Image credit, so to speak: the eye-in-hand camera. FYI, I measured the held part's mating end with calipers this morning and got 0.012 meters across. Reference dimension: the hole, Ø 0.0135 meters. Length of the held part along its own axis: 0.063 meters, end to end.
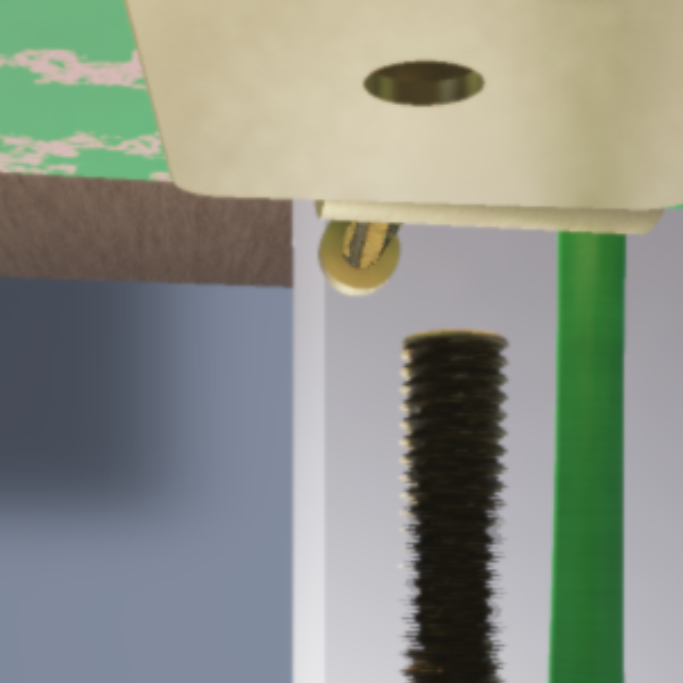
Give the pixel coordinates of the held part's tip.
[454, 339]

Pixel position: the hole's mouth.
[423, 84]

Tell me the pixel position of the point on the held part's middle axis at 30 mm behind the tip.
[452, 616]

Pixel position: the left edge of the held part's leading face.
[401, 340]

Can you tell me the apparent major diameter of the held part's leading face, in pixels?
106 px

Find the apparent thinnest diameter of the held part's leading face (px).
22 px

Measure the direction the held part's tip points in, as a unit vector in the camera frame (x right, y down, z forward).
[0.01, -1.00, 0.00]

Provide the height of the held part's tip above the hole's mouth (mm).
28.2 mm

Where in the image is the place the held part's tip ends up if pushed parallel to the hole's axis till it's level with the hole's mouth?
[456, 73]

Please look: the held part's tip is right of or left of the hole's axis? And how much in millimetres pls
Right, 3.5 mm

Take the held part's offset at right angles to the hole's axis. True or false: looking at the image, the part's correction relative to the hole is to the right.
False

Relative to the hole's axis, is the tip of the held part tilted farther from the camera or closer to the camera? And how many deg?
Farther, 3.1 deg

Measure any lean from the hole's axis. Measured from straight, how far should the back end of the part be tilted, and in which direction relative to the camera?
3.1°, away from the camera

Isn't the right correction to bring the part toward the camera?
No

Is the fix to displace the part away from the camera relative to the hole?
Yes
